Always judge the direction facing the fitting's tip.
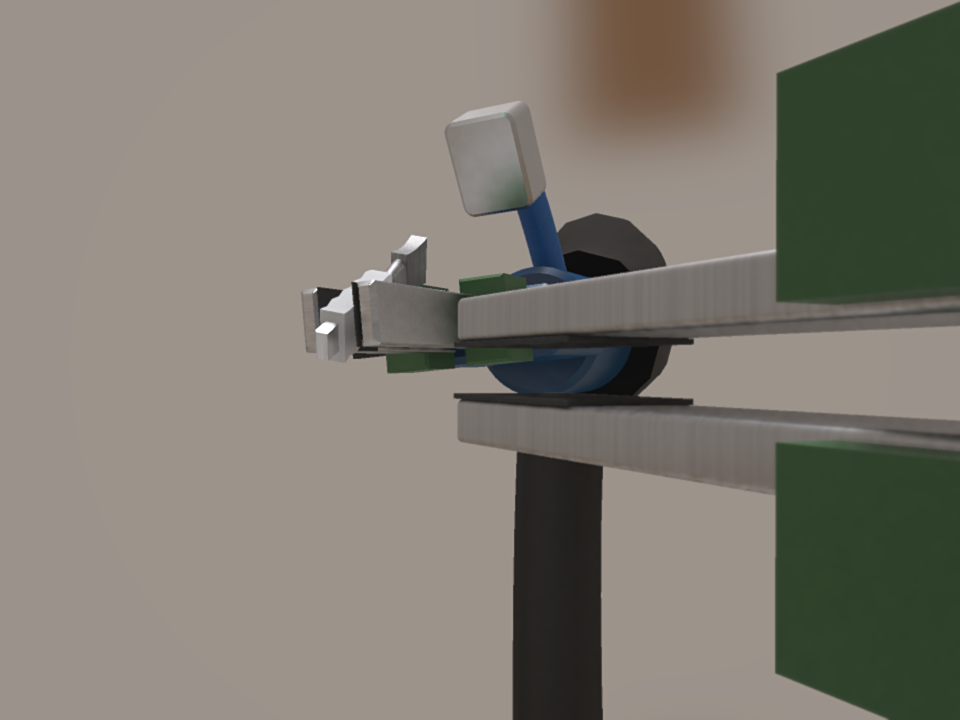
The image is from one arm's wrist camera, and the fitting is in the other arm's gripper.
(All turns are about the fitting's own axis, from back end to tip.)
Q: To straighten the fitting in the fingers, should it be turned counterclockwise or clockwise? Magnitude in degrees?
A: Counterclockwise, 18 deg

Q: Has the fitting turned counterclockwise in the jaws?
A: No
